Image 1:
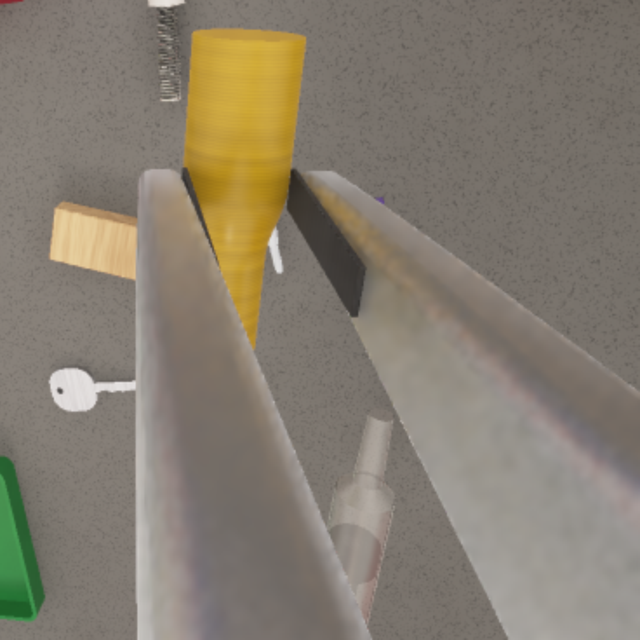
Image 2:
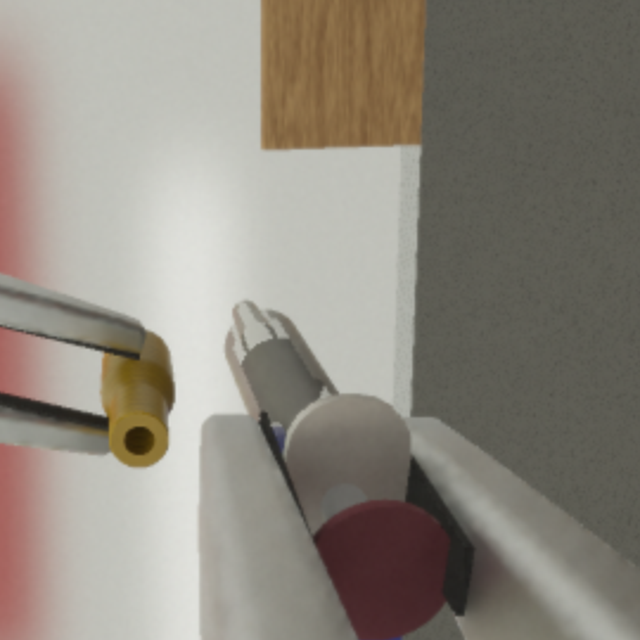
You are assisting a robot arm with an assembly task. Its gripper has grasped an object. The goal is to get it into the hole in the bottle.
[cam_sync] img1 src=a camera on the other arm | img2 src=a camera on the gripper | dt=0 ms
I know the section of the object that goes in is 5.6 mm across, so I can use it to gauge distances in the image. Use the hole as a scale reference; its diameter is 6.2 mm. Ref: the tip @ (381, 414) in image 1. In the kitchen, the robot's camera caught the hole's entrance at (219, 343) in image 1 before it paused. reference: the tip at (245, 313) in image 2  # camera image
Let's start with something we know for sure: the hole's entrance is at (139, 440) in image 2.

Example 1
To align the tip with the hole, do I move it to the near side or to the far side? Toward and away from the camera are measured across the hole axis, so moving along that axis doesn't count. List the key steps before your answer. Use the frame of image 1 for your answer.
Image 1: tip at (381, 414), hole at (219, 343)
Image 2: tip at (245, 313), hole at (139, 440)
Let g be the gap along the axis, d the offset away from image 1's camera, and s the offset to the right in image 1
s ≈ 29.8 mm
In image 1 it looks 9.7 mm out along the axis: 0.88 g - 0.46 d + 0.06 s = 9.7
In image 2 it looks 18.5 mm across the axis (right is positive): 1.0 d - 0.02 s = 18.5
Solving: g = 19.0 mm, d = 19.1 mm
Answer: near side

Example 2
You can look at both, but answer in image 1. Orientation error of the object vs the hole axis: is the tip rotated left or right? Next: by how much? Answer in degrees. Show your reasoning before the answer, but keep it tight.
Tip at (381, 414)
30 mm back along its center line: (356, 535)
If it were straight, that would be at (358, 539)
The difference has a component of 3.0 px left
At about 5.22 px/mm, that's 3.0 / 5.22 = 0.6 mm
Its tail end leans asin(0.6 / 30) = 1° that way, so its tip points right
Answer: 1 degree right
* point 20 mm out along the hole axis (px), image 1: (210, 440)
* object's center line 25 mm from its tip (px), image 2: (268, 358)
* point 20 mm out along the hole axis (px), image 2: (140, 481)
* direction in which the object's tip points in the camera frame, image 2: [-0.03, -0.39, 0.92]
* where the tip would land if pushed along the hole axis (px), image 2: (234, 286)
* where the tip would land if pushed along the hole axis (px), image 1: (397, 325)
